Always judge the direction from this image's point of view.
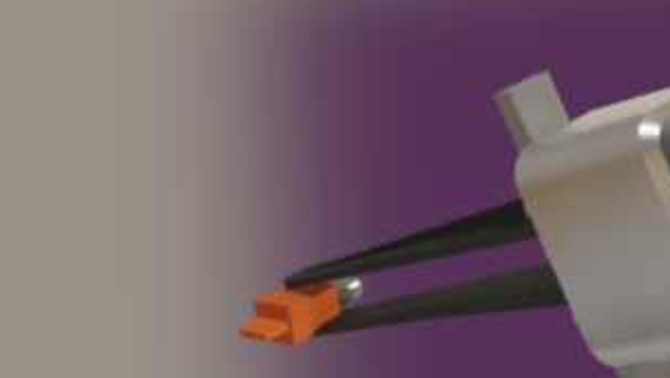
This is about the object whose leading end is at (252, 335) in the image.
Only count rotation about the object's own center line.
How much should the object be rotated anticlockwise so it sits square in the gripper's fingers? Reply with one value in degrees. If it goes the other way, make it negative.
20.0
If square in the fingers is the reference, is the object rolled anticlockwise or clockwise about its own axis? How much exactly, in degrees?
20.0 degrees clockwise
